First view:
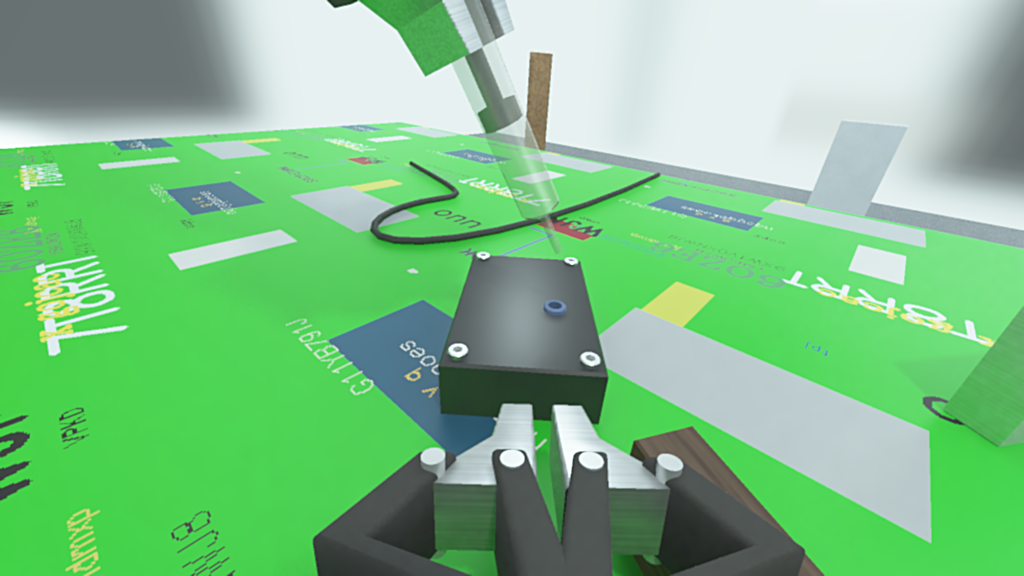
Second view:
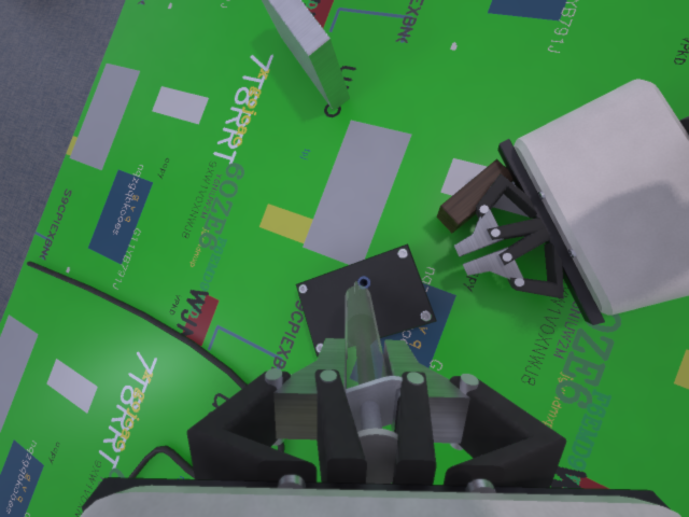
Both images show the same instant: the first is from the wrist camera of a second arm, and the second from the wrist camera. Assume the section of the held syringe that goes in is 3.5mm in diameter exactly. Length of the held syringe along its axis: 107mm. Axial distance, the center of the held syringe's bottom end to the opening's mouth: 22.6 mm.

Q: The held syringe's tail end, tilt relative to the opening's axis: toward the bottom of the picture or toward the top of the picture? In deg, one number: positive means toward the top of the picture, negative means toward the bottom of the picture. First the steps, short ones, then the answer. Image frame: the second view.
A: Tip at [356, 283]
50 mm back along its center line: [361, 328]
If it were straight, that would be at [333, 282]
The difference has a component of 46.3 px toward the bottom of the picture
At about 2.35 px/mm, that's 46.3 / 2.35 = 19.7 mm
Its tail end leans asin(19.7 / 50) = 23° that way, so its tip points toward the top of the picture
Answer: -23

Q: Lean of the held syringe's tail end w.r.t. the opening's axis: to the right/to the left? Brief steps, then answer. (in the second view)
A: Tip at [356, 283]
50 mm back along its center line: [361, 328]
If it were straight, that would be at [333, 282]
The difference has a component of 24.5 px to the right
At about 2.26 px/mm, that's 24.5 / 2.26 = 10.8 mm
Its tail end leans asin(10.8 / 50) = 12° that way, so its tip points to the left
Answer: Right

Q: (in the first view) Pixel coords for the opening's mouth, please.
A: [555, 305]

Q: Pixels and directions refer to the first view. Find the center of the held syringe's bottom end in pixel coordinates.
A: [558, 251]

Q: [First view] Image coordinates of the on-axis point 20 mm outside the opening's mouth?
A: [560, 259]

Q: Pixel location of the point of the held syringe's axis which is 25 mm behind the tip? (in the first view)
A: [533, 191]

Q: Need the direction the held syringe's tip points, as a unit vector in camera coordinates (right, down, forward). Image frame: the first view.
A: [0.41, 0.77, 0.49]

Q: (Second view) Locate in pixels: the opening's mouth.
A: [363, 282]

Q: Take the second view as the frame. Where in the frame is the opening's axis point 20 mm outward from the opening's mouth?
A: [358, 282]

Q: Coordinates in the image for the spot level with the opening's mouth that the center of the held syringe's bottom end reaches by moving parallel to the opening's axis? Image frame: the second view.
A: [363, 284]

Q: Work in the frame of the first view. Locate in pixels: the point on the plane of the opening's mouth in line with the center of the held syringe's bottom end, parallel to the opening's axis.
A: [553, 304]
